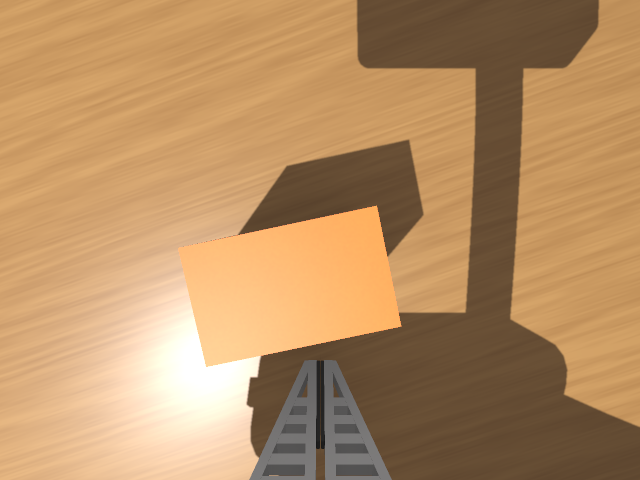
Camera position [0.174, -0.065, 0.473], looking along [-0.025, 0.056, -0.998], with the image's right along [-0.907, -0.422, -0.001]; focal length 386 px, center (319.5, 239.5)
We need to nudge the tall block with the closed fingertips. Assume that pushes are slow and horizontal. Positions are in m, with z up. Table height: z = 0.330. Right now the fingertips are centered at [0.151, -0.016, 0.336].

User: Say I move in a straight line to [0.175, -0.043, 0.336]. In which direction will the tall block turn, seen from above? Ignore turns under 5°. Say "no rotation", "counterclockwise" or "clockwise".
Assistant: clockwise

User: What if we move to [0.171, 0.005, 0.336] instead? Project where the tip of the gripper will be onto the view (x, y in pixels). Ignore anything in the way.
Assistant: [247, 392]
